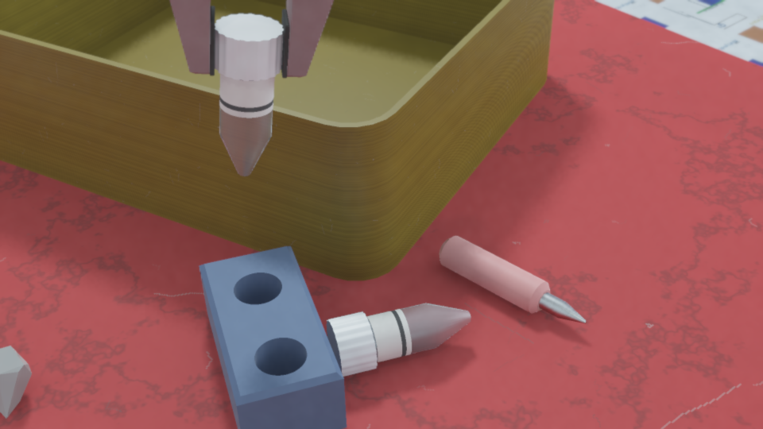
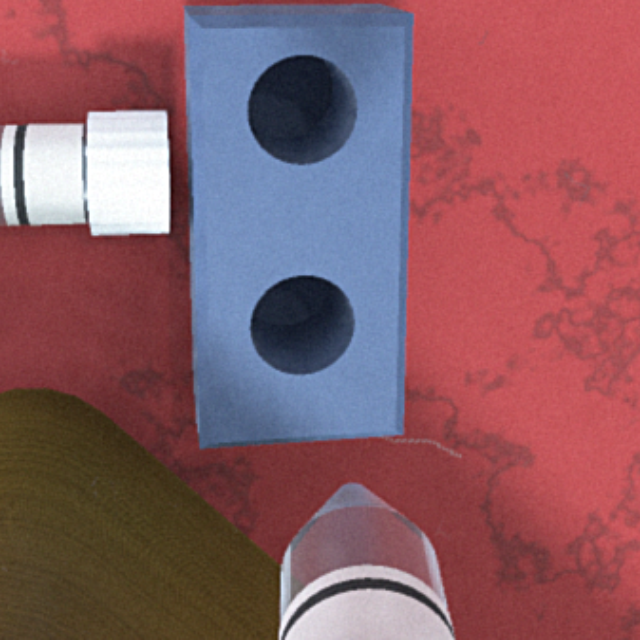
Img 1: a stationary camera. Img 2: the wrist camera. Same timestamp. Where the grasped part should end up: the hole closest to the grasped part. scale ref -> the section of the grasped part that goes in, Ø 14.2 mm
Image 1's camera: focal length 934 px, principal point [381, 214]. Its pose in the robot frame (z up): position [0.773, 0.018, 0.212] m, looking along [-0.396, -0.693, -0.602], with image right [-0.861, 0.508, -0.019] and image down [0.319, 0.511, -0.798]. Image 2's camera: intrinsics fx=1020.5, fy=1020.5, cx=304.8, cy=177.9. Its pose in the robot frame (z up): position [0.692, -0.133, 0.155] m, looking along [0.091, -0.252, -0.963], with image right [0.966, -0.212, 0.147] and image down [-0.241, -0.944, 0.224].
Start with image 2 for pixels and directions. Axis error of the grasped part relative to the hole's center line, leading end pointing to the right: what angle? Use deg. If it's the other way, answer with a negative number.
8
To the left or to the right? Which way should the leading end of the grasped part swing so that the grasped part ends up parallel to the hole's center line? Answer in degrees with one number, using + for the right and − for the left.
-8
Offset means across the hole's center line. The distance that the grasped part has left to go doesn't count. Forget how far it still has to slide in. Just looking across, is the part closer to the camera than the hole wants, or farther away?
farther away
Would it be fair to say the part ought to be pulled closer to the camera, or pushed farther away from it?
pulled
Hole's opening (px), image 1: [257, 288]
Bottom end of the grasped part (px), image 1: [244, 172]
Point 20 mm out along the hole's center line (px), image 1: [251, 237]
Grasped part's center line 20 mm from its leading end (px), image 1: [246, 110]
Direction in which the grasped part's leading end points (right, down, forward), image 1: [-0.11, 0.83, 0.55]
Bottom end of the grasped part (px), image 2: [352, 498]
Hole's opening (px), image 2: [302, 325]
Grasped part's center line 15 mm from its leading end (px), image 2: [361, 591]
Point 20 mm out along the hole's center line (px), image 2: [326, 385]
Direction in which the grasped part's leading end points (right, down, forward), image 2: [-0.01, -0.24, 0.97]
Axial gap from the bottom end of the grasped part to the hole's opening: 40.7 mm
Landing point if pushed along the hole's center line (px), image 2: [297, 346]
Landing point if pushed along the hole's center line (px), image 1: [258, 281]
